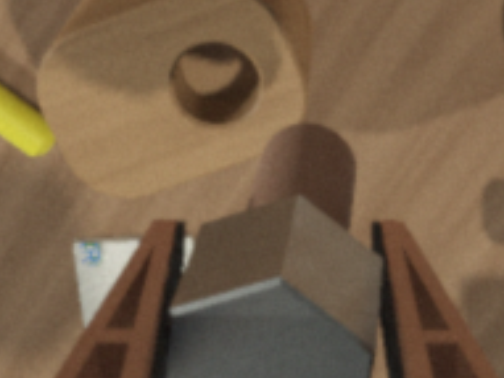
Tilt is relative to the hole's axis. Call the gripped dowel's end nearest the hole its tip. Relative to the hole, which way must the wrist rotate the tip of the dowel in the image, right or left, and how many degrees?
Left, 4 degrees
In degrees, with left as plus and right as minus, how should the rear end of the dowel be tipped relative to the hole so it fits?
-4°
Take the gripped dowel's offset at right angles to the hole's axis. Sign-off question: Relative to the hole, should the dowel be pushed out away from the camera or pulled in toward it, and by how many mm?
Out away from the camera, 3 mm
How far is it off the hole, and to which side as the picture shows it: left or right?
16 mm to the right
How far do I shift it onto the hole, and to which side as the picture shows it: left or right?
16 mm to the left
